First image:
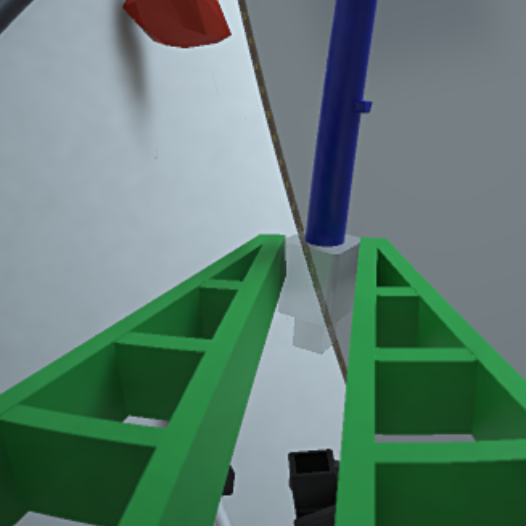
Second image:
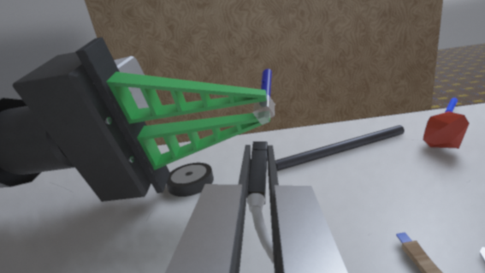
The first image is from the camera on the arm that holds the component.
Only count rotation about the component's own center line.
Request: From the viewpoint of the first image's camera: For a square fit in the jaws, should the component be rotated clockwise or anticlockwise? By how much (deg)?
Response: 21° anticlockwise
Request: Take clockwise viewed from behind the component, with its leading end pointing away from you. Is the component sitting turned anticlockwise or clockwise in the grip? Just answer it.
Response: clockwise
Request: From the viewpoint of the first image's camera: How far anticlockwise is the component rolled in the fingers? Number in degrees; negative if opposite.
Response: -21
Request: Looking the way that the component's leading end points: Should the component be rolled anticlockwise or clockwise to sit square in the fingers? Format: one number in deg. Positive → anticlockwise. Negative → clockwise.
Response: 21
